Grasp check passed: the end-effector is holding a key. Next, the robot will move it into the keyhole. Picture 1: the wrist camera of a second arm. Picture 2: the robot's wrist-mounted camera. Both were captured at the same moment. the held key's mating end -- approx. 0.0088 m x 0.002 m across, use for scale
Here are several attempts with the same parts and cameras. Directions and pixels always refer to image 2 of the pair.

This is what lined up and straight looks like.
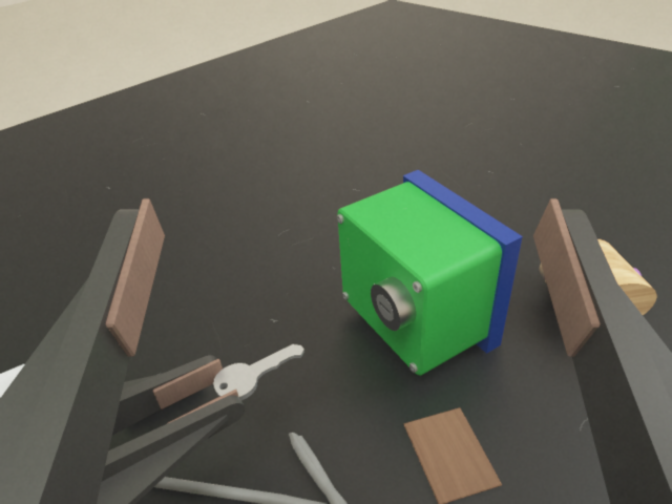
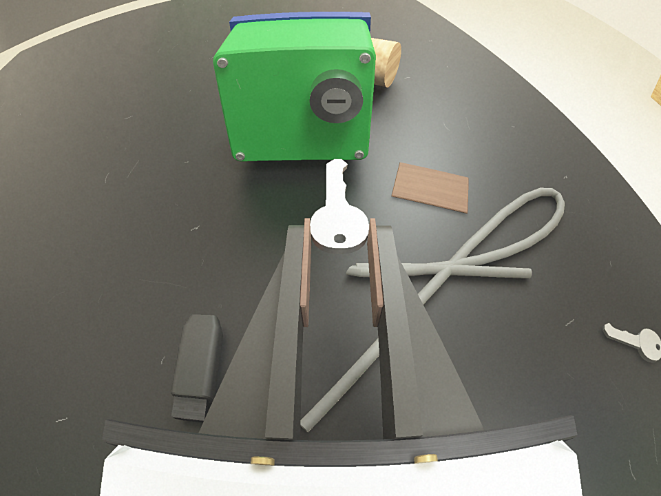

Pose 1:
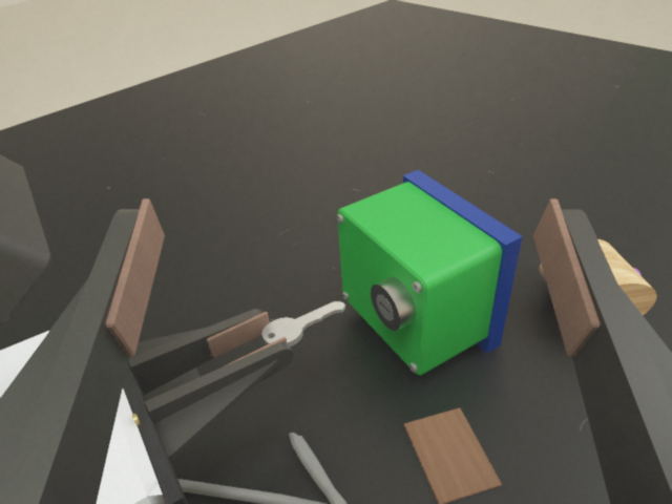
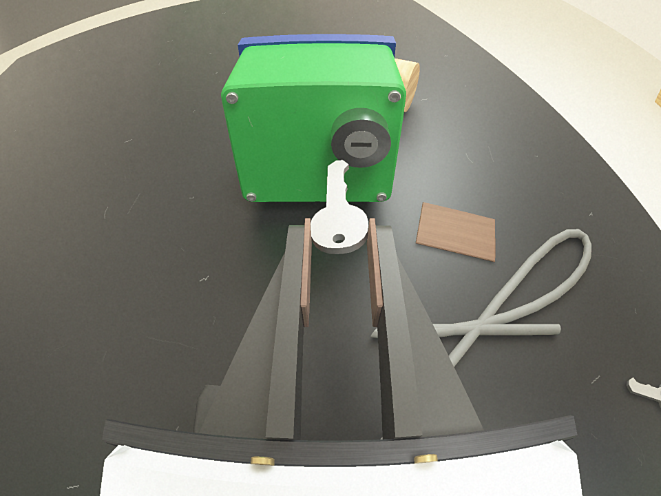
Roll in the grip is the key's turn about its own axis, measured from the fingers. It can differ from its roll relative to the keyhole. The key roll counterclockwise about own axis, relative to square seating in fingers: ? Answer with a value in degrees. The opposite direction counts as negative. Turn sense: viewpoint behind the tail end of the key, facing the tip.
+7
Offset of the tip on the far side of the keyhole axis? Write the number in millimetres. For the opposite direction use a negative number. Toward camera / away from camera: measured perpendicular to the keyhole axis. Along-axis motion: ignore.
-5
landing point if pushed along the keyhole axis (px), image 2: [339, 136]
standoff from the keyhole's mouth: 18 mm

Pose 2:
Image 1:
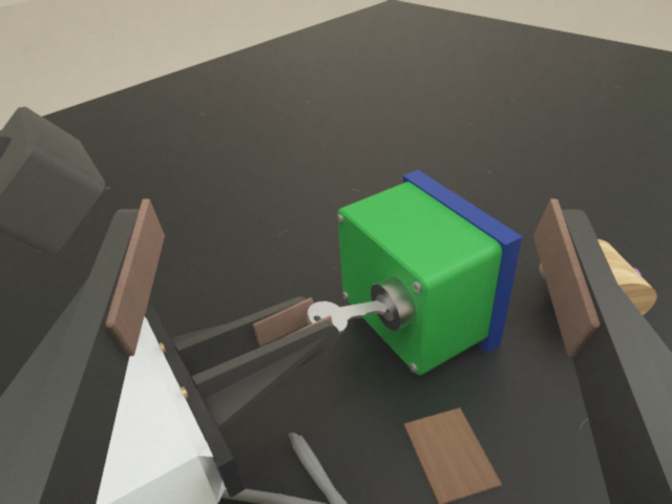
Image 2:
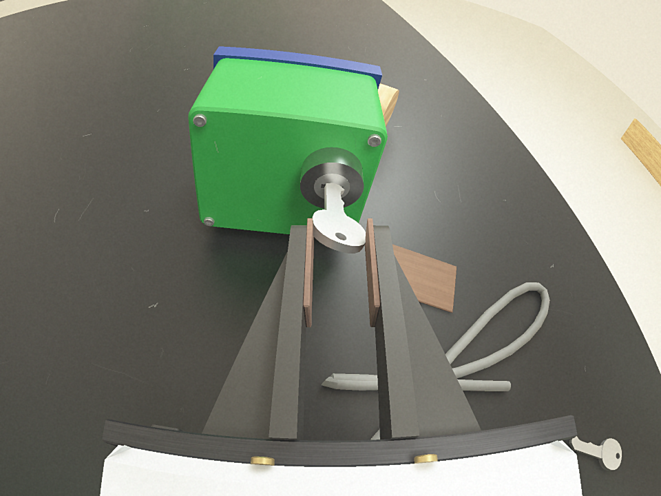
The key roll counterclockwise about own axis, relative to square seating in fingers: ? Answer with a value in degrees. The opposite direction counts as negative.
-22
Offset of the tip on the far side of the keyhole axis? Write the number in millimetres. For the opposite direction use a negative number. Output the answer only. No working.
-1
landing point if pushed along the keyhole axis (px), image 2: [335, 185]
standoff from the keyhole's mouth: 1 mm

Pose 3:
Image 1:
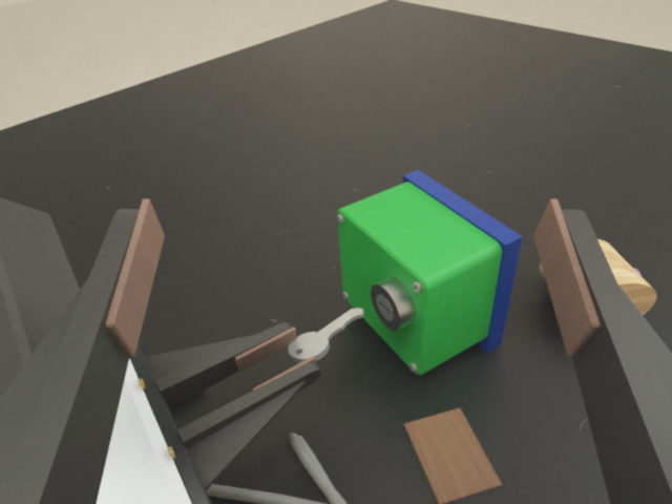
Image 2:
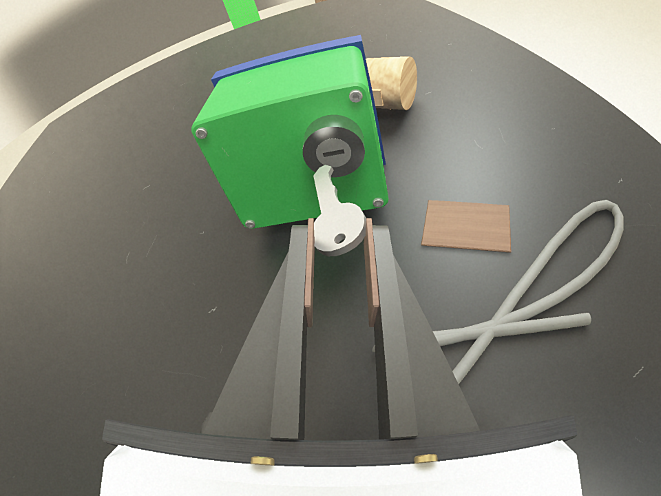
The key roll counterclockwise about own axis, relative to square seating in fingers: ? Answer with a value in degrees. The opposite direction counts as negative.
+26
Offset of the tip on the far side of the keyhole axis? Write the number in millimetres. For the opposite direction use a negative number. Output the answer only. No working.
-1
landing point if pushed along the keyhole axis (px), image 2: [324, 151]
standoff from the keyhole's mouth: 12 mm
